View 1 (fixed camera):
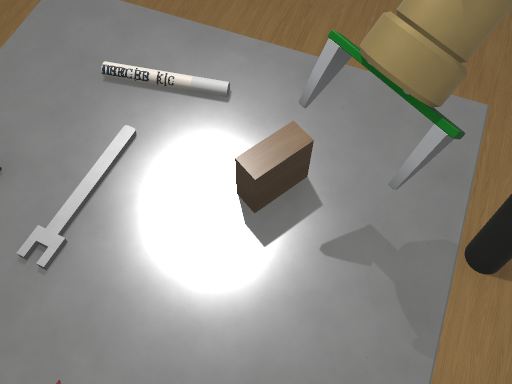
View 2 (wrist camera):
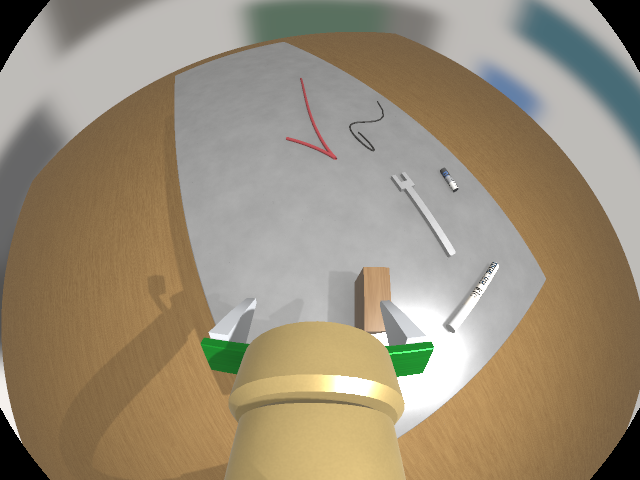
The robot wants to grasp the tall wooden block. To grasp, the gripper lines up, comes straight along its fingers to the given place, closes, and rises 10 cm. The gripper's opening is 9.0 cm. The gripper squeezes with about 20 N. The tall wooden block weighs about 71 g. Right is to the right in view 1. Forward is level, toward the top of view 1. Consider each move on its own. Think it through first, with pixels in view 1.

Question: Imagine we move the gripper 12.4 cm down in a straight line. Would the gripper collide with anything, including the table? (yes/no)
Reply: Path of the gripper's tip: (345, 144) to (325, 219)
Height above the table: 12.2 cm to -0.2 cm
After 6.0 cm, a finger hits the tall wooden block at (299, 150).
Answer: yes

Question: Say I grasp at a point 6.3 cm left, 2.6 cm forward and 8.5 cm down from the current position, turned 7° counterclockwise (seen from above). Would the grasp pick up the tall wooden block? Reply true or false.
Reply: Open fingertips: (224, 146) and (296, 204)
Their height above the table: 3.7 cm
Way in: clear.
The fingers overlap it by 3.8 cm from their tips.
Width at the pads: 3.1 cm
Once gripped, the pads press on it head-on.
Weight: about 71 g
Center of mass: (273, 167)
The pads can hold that.
Answer: true

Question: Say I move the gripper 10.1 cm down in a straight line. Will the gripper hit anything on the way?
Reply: Path of the gripper's tip: (345, 144) to (328, 207)
Height above the table: 12.2 cm to 2.2 cm
After 5.9 cm, a finger hits the tall wooden block at (299, 150).
Answer: Yes

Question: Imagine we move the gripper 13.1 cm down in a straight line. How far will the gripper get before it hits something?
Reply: Path of the gripper's tip: (345, 144) to (324, 222)
Height above the table: 12.2 cm to -0.9 cm
After 6.0 cm, a finger hits the tall wooden block at (299, 150).
Answer: About 6.0 cm
